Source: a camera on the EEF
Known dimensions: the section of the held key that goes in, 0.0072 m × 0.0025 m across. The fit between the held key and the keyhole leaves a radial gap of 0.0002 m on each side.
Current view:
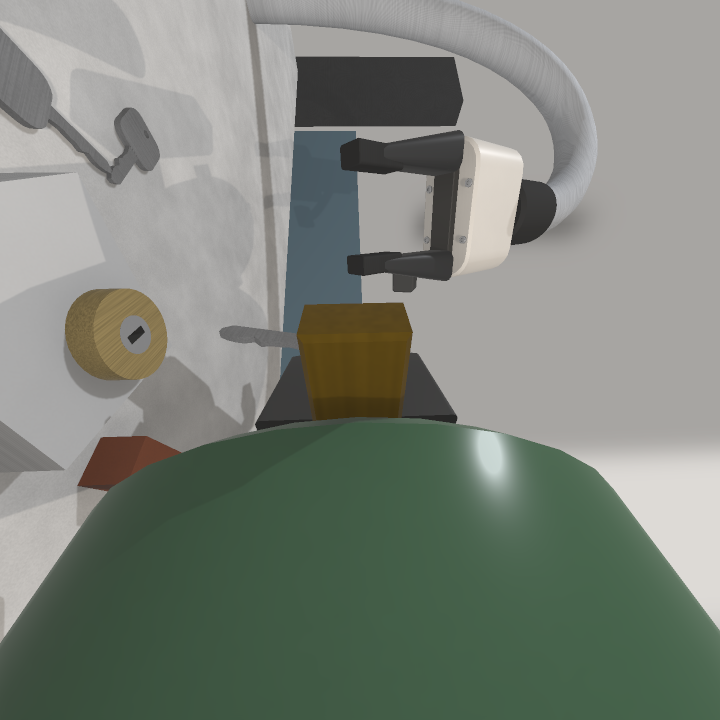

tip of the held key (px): (221, 332)
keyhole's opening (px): (136, 334)
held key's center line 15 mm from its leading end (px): (264, 338)
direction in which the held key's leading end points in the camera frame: [-0.99, -0.13, -0.04]
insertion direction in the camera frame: [-1.00, 0.03, -0.03]
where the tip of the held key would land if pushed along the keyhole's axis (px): (136, 334)
